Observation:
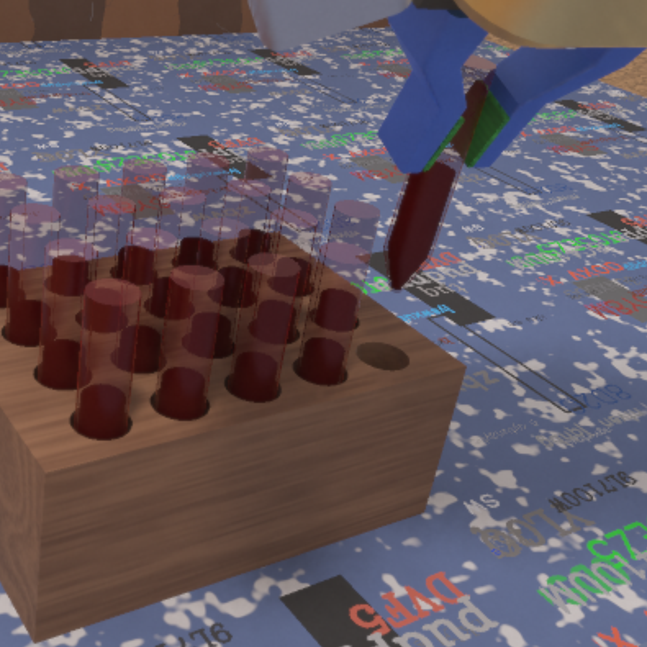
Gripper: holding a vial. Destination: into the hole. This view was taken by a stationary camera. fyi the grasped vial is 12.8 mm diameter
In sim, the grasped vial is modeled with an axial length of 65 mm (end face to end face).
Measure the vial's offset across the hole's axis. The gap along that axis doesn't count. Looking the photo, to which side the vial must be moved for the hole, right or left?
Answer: Right
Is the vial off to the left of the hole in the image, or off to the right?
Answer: It's off to the left.
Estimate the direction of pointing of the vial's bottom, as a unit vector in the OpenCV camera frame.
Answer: [-0.16, 0.86, 0.49]
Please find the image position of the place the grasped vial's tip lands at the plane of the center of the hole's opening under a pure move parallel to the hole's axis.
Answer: [379, 354]
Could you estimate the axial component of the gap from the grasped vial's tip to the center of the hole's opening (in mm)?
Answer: 20.7 mm
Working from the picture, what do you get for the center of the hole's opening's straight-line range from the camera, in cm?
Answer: 29.3 cm
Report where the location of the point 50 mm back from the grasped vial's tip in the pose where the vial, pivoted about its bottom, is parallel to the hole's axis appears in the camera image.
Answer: [437, 114]
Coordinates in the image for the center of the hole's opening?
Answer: [382, 355]
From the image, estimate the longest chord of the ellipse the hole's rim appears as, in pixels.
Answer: 55 px
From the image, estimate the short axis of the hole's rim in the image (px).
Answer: 26 px
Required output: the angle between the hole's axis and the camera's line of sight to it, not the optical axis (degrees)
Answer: 61°
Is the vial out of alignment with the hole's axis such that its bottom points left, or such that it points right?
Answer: left
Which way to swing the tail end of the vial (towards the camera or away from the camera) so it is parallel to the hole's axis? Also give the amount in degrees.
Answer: away, 1°
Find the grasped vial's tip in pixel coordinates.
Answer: [394, 290]
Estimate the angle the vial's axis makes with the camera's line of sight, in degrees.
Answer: 64°
